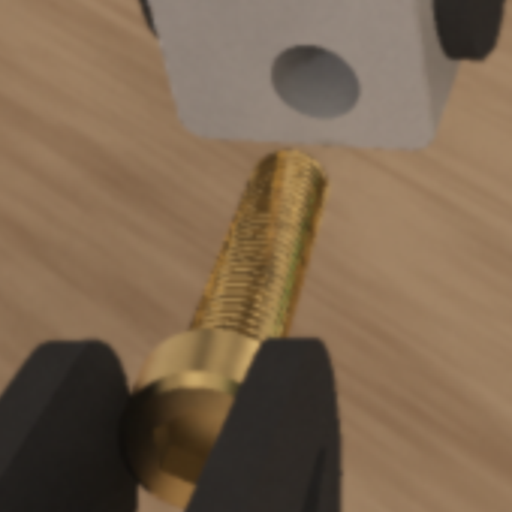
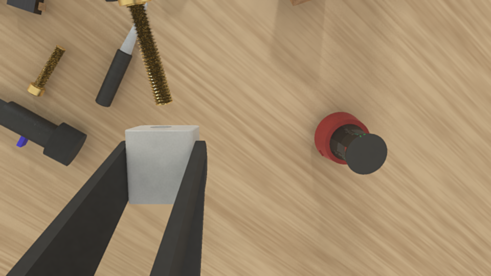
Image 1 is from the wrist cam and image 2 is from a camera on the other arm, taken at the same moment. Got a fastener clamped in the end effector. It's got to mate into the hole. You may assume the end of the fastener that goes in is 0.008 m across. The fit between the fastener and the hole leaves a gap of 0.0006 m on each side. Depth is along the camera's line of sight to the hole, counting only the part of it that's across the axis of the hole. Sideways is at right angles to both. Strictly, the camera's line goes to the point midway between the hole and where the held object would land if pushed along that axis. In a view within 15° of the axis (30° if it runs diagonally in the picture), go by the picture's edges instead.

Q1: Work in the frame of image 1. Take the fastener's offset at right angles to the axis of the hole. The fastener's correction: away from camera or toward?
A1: Toward the camera.

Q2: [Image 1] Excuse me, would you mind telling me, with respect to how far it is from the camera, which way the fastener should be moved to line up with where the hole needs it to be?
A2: Nearer the camera

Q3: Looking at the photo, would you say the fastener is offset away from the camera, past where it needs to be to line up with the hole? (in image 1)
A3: Yes

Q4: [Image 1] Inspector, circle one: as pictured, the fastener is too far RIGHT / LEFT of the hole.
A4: Right

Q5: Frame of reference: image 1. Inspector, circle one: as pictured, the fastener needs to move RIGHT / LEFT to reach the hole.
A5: Left

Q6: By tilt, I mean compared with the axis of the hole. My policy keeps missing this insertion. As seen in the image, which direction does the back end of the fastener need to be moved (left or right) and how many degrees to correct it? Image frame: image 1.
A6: Left, 2 degrees

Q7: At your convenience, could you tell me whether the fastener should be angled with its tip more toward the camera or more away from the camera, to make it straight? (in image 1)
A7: Toward
